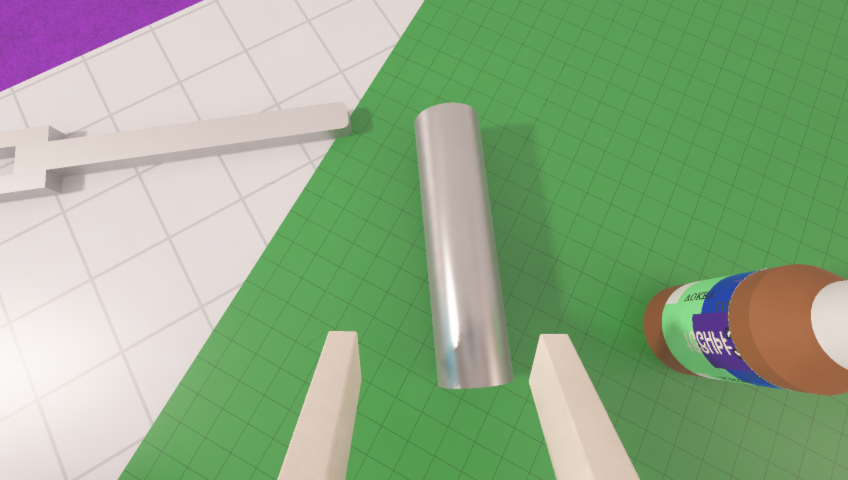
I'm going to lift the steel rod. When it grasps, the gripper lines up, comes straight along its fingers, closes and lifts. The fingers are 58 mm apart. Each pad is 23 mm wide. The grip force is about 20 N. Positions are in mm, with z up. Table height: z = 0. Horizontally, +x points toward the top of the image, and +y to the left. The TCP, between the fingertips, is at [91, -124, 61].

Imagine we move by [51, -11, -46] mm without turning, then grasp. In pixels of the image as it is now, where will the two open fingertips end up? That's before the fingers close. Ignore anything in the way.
[400, 239] and [521, 241]

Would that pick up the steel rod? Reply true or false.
true
